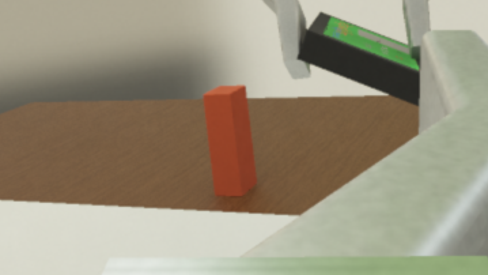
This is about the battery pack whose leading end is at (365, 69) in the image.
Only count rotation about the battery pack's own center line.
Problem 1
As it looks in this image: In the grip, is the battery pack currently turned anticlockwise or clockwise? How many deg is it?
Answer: 28° clockwise

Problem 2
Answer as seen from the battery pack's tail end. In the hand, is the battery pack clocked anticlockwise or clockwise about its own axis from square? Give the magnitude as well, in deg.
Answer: 28° anticlockwise
